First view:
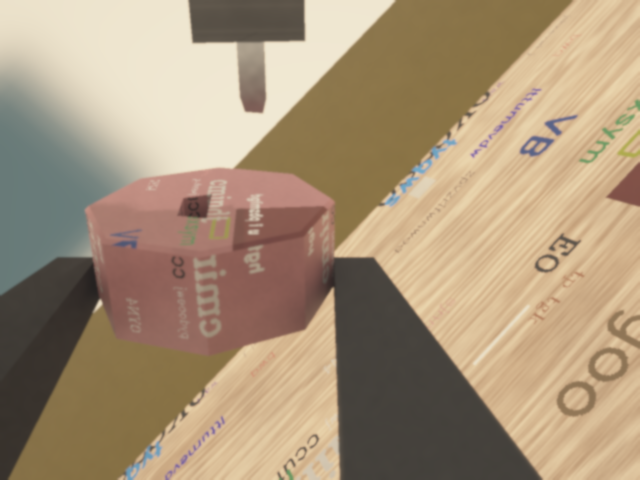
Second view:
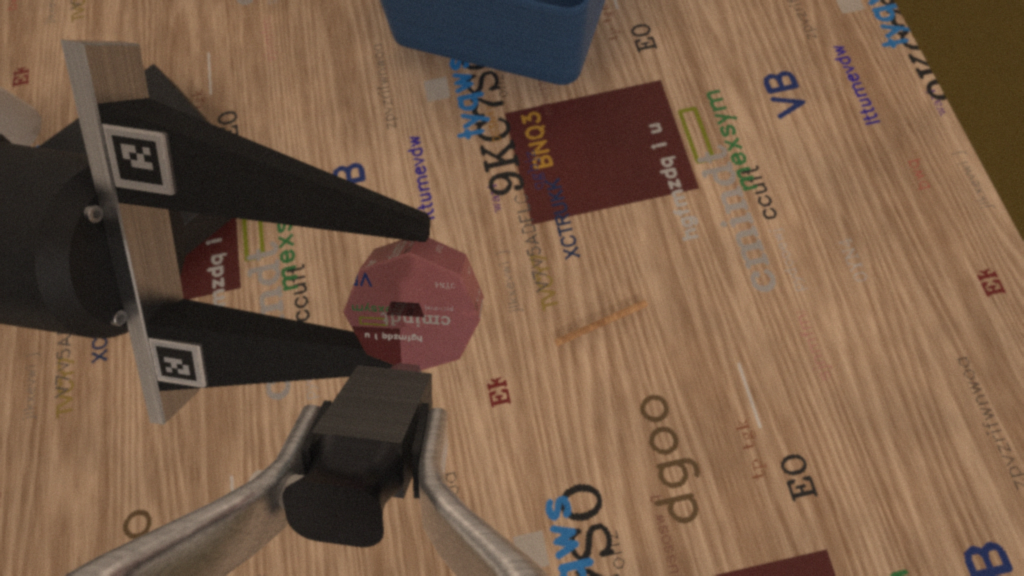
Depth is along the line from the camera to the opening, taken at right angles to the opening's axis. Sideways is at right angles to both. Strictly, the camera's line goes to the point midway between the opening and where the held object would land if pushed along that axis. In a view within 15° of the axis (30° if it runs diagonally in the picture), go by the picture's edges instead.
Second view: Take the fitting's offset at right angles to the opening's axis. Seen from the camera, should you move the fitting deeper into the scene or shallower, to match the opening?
Shallower
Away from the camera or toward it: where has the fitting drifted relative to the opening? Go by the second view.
Away from it
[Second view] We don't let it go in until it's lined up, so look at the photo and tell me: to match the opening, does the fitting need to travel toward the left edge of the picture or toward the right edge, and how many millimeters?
Toward the left edge, 7.2 mm
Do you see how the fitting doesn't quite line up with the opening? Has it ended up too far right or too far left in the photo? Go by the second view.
It's ended up too far right.
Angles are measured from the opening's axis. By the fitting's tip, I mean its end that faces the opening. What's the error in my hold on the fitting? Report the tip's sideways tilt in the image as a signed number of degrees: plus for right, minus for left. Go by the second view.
4.9°
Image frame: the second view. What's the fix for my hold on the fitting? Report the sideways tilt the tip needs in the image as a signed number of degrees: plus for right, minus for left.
-4.9°
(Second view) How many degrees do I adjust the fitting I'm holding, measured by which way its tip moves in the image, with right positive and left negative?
-4.9°
